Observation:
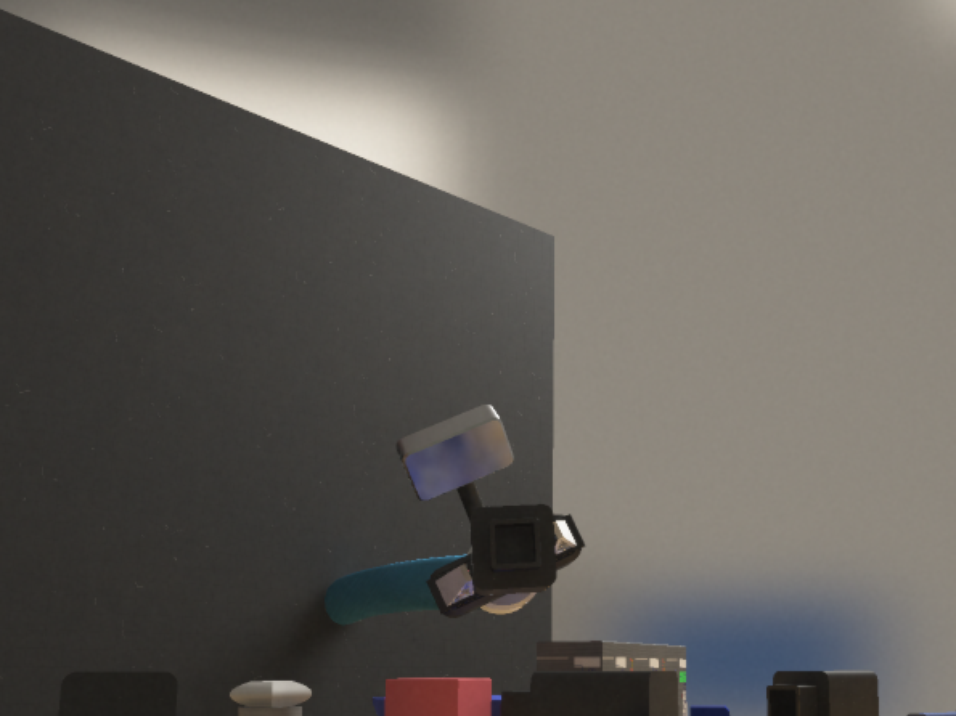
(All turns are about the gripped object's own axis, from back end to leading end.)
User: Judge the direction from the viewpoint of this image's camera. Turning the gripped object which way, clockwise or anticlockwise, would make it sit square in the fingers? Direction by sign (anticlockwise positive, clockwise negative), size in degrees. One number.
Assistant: +22
